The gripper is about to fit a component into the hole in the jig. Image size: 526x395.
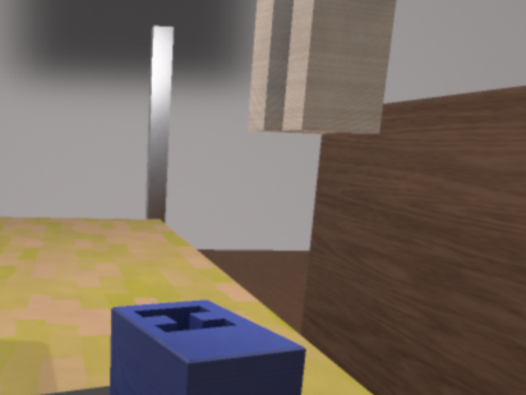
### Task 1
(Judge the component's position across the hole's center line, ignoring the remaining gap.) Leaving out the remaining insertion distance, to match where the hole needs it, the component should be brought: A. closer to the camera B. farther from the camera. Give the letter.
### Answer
B
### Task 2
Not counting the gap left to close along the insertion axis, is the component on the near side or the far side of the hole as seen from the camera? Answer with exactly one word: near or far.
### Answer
near
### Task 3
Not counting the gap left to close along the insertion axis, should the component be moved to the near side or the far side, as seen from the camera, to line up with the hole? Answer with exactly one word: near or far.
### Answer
far
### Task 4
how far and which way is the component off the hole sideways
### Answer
42.4 mm right
